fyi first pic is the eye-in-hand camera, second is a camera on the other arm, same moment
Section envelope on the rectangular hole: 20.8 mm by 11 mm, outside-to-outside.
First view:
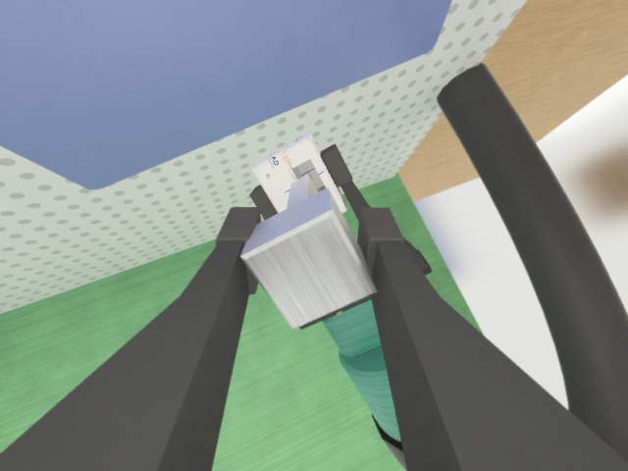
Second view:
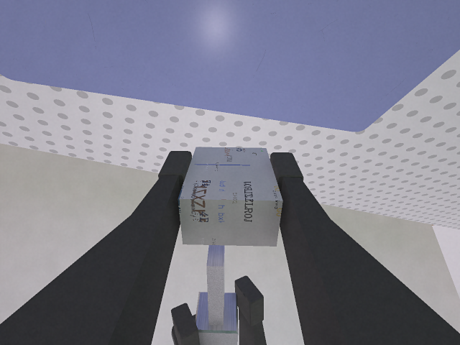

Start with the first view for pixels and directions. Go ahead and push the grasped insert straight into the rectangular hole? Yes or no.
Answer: Yes. It's lined up and straight, so slide it straight in.
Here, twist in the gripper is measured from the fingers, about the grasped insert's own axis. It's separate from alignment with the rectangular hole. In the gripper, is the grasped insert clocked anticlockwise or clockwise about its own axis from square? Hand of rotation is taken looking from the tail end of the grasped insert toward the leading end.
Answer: anticlockwise
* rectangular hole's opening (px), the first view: (310, 181)
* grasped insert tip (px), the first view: (309, 196)
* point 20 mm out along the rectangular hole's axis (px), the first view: (310, 191)
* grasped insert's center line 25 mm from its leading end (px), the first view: (309, 214)
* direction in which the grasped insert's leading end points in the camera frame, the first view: [0.00, -0.38, 0.93]
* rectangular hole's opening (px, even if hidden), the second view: (214, 207)
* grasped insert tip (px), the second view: (216, 251)
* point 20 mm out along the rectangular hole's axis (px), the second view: (215, 239)
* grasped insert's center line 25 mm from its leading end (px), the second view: (216, 283)
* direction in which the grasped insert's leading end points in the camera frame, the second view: [0.01, -0.88, -0.47]
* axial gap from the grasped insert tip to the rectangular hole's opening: 29 mm
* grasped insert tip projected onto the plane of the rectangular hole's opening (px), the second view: (215, 207)
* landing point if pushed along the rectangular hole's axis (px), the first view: (309, 180)
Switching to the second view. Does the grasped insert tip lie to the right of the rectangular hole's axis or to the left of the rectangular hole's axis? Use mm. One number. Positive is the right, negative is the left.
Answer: 0
